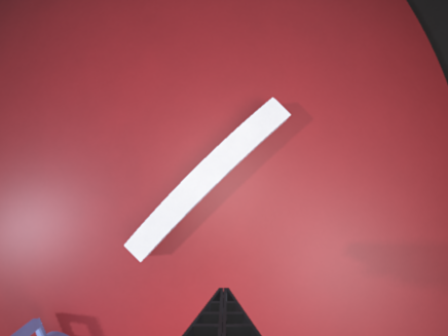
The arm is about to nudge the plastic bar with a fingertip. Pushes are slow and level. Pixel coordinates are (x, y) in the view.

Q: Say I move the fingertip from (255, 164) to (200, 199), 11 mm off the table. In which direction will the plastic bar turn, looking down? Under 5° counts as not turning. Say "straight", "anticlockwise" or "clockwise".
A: straight
